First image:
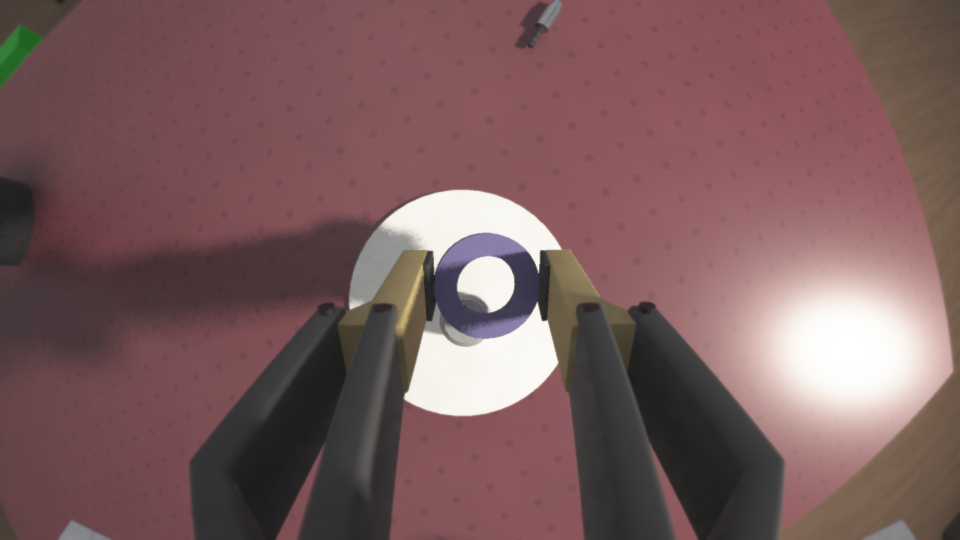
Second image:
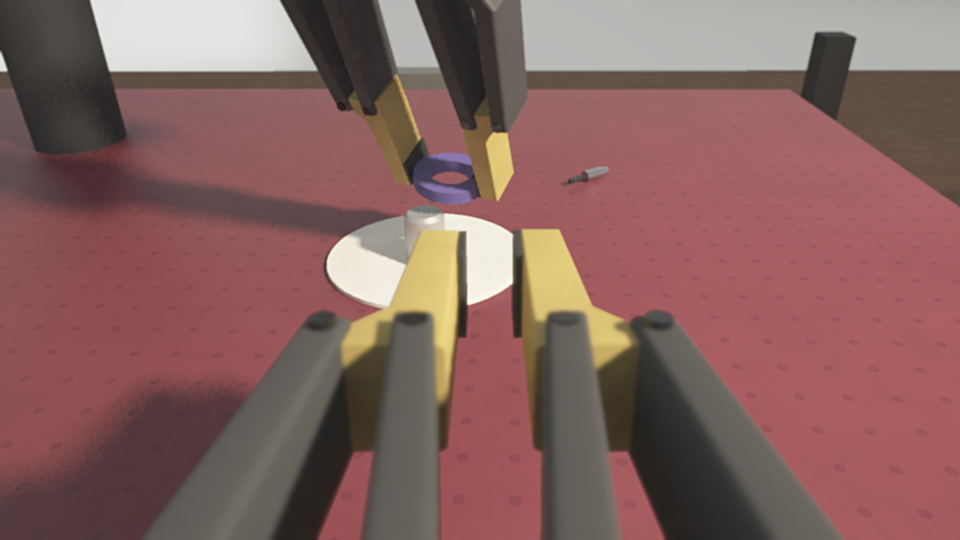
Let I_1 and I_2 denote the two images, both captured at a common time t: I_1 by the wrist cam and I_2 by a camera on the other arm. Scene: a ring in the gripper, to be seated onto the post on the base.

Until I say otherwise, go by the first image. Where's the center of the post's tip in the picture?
(465, 321)

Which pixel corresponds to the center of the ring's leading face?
(485, 284)

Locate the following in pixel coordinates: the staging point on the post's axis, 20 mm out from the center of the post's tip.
(462, 325)

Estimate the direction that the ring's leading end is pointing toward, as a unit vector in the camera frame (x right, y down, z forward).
[-0.12, -0.12, 0.98]

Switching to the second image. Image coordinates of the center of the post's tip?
(423, 211)

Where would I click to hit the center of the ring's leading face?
(450, 183)

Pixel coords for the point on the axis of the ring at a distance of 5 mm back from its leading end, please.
(450, 175)

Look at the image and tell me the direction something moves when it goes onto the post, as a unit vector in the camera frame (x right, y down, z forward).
[0.01, 0.88, 0.48]

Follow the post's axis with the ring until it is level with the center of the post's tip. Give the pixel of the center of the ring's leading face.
(451, 204)

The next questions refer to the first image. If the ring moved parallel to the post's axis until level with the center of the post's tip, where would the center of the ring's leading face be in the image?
(485, 284)

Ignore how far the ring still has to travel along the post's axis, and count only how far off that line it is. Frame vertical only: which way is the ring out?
Toward the top

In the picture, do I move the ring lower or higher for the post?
Move it lower in the picture.

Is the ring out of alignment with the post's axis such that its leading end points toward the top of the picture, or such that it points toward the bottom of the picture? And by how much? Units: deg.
9 deg up

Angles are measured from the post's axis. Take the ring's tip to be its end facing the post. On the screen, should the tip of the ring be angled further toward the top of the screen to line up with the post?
No

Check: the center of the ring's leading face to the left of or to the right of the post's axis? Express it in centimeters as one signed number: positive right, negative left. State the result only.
0.78

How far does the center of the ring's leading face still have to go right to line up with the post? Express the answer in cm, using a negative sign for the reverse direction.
-0.78

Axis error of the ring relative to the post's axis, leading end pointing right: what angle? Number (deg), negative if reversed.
-8
